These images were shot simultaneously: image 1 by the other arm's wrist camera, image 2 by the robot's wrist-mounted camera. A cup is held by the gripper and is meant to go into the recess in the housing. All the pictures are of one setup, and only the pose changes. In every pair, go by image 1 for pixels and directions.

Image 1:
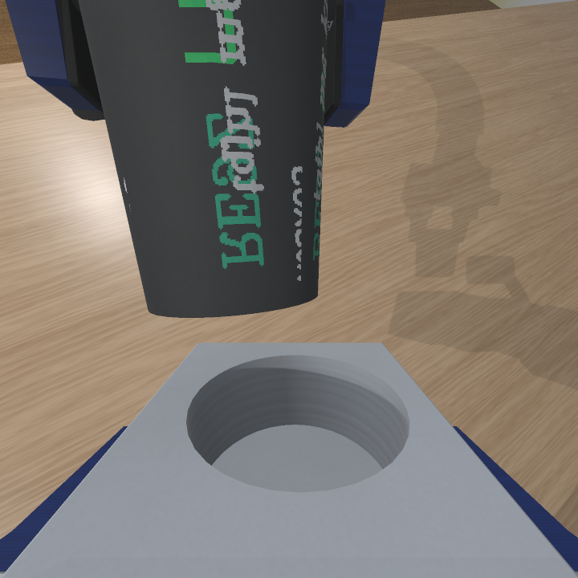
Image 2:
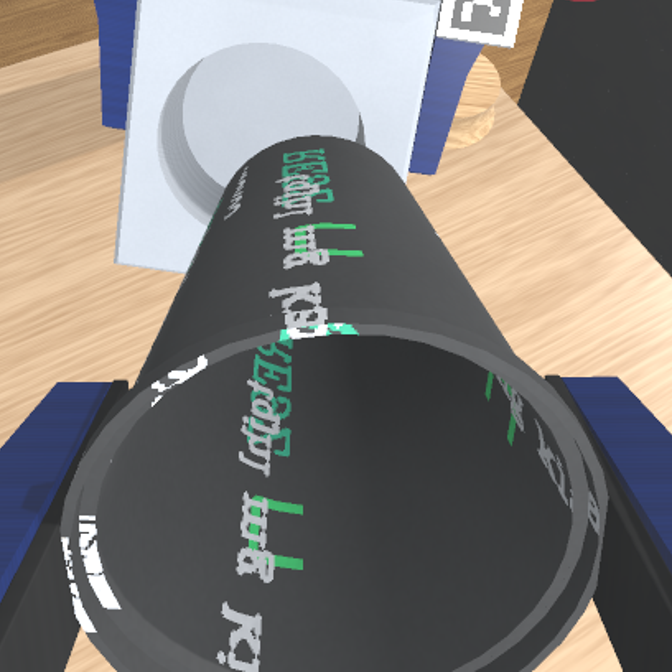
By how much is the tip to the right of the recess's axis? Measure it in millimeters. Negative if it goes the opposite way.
-13.0

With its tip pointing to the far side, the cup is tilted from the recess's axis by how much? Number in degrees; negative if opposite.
-4

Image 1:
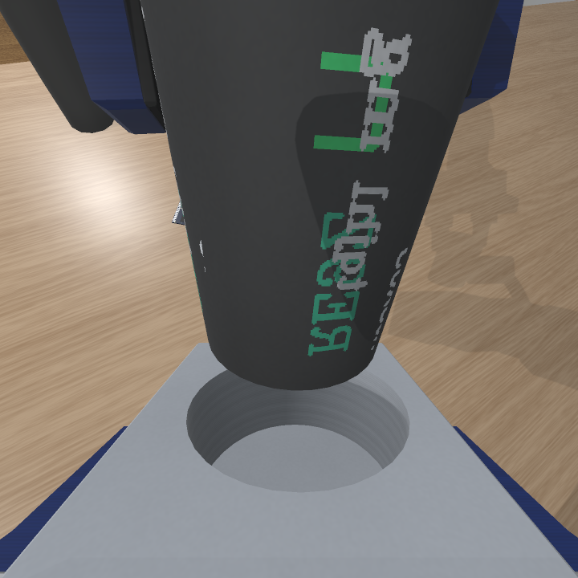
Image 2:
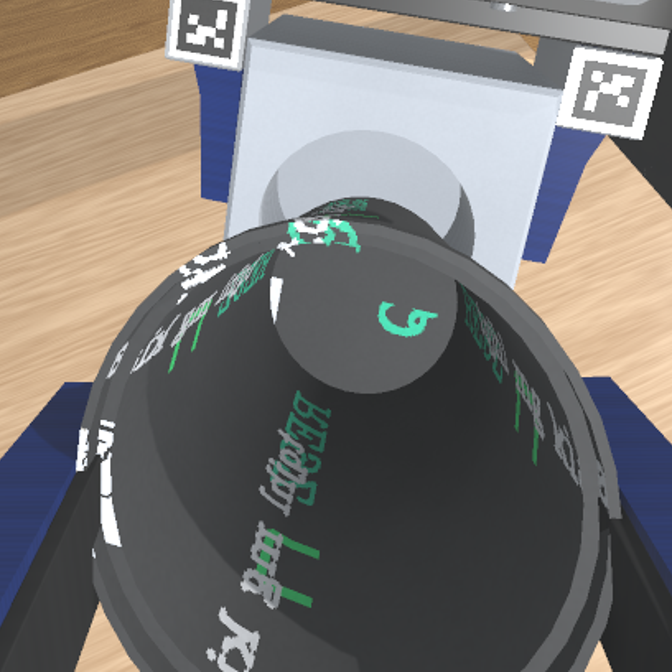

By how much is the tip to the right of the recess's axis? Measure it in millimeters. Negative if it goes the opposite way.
-1.0

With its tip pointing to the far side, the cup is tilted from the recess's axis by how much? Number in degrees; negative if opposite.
16
